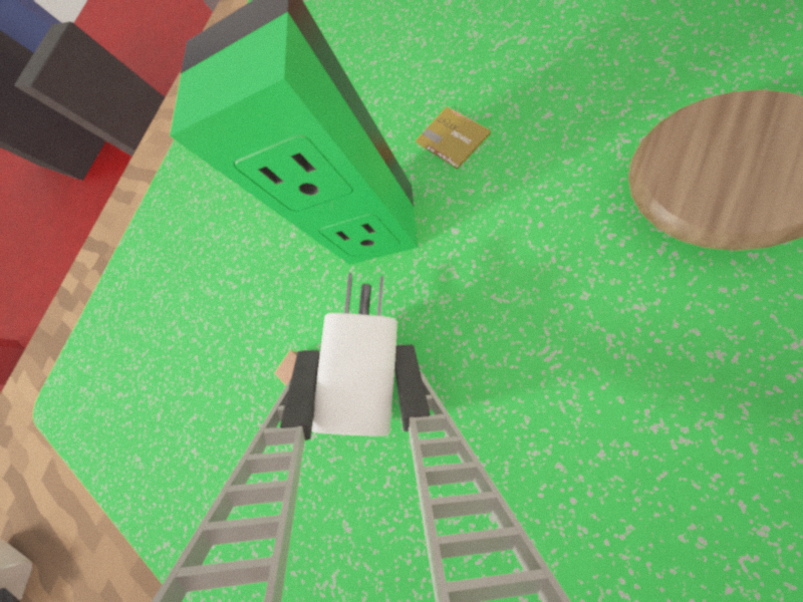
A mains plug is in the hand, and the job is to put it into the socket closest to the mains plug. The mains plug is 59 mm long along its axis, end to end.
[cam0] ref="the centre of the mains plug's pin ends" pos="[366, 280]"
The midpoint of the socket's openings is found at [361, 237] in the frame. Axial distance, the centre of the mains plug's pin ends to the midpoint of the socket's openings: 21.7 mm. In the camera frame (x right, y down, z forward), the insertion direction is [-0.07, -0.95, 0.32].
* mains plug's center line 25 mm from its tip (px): [360, 339]
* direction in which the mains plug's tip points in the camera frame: [0.06, -0.96, 0.26]
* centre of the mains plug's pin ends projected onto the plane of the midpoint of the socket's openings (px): [364, 234]
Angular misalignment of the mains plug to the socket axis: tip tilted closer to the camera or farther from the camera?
closer
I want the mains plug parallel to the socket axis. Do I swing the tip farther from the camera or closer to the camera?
farther
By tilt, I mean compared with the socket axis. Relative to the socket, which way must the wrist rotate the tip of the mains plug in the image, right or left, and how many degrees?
Left, 7 degrees
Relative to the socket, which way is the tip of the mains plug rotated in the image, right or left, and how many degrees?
Right, 7 degrees
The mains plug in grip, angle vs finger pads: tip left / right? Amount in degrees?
7° right
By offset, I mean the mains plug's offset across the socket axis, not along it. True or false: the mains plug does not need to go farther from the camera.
False
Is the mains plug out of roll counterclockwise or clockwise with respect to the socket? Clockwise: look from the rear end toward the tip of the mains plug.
clockwise
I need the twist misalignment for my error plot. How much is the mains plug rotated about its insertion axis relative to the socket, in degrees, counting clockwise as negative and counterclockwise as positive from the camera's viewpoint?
-27°
